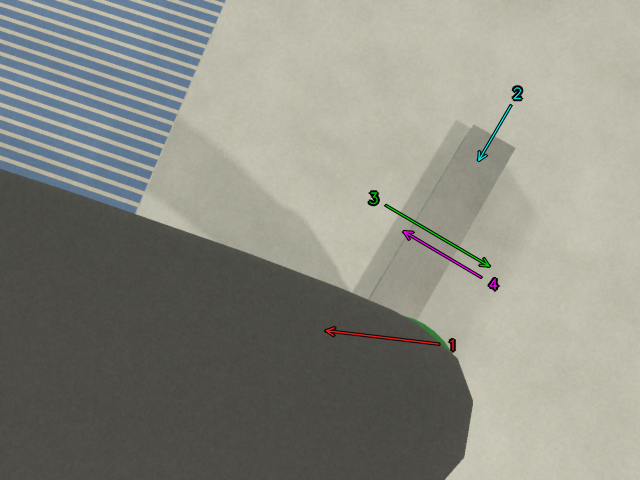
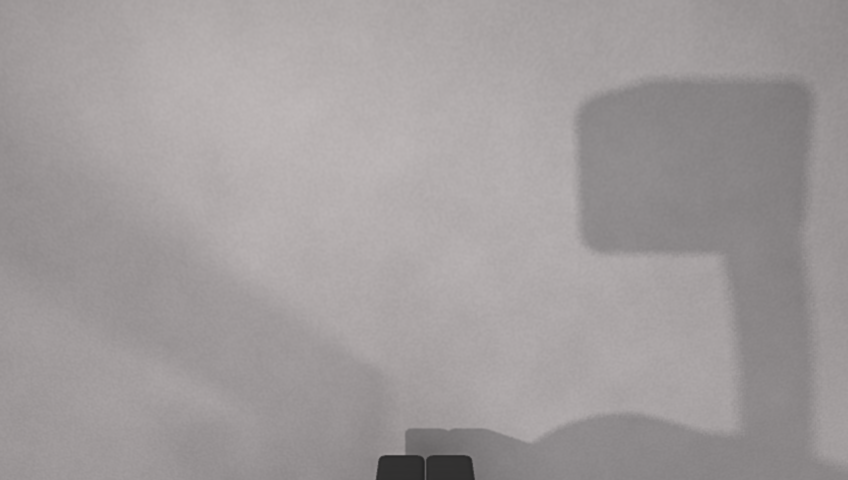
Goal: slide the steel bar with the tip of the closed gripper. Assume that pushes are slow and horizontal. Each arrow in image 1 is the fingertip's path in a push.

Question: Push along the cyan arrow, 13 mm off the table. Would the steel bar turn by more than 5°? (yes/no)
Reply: no
